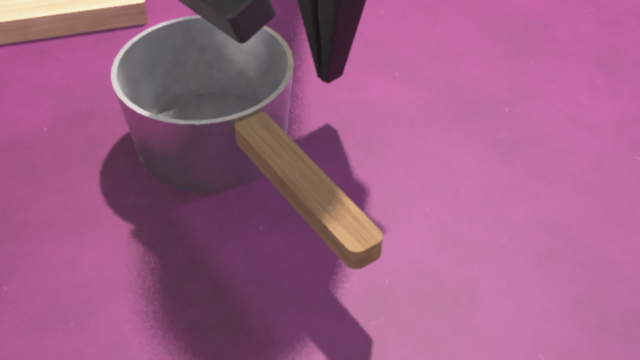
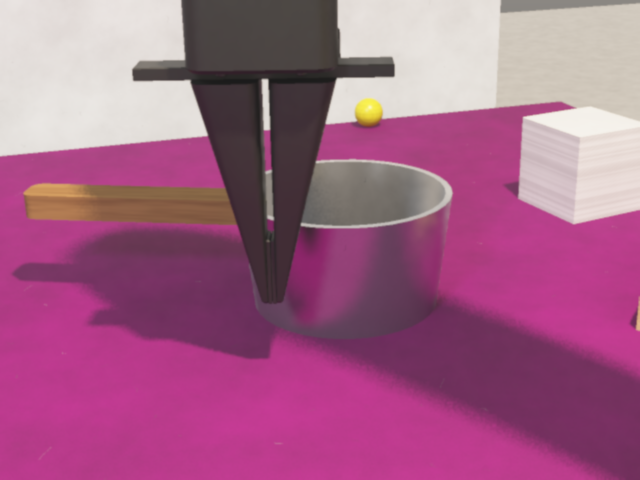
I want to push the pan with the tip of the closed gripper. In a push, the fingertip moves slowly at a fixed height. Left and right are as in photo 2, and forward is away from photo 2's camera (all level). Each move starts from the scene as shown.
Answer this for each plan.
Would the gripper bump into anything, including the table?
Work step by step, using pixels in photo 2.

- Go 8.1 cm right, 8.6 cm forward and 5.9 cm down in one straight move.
Path of the gripper's tip: [273, 298] to [420, 326]
Height above the table: 3.6 cm to -2.3 cm
After 1.6 cm, a finger hits the pan at [315, 226].
Answer: Yes.

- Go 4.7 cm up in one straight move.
Path of the gripper's tip: [273, 298] to [269, 206]
Height above the table: 3.6 cm to 8.3 cm
Nothing is in the way.
Answer: No.

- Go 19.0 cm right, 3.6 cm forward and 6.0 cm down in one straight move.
Path of the gripper's tip: [273, 298] to [632, 365]
Height above the table: 3.6 cm to -2.4 cm
After 4.3 cm, a finger hits the pan at [345, 227].
Answer: Yes.
